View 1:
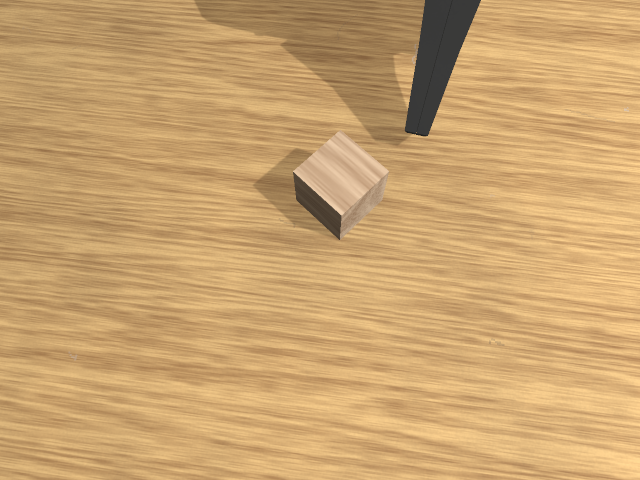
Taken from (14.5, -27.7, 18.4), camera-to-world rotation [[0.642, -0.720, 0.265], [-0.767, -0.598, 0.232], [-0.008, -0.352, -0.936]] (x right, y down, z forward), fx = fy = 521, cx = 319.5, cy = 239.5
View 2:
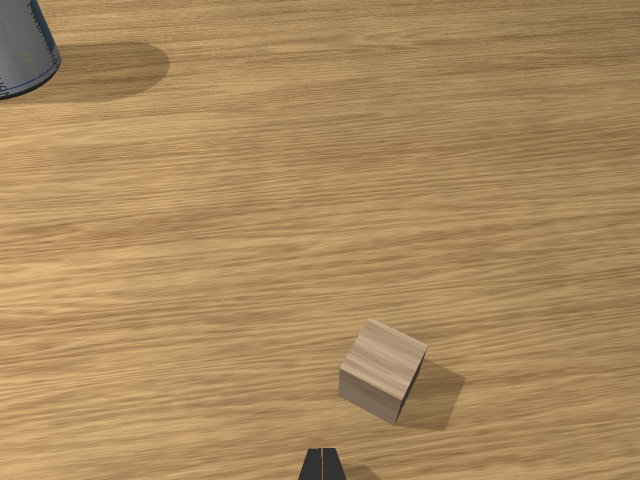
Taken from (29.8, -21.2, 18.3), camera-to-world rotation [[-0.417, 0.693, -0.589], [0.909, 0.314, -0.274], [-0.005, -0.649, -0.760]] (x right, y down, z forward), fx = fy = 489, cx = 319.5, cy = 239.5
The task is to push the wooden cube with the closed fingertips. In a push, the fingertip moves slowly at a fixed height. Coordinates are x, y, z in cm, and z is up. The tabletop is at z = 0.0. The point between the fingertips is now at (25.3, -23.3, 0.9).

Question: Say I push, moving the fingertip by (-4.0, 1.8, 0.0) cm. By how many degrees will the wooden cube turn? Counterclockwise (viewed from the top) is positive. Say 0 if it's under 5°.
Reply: 51

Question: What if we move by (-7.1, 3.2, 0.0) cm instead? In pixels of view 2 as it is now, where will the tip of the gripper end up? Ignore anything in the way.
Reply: (468, 330)

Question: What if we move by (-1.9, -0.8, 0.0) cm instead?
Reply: (323, 403)
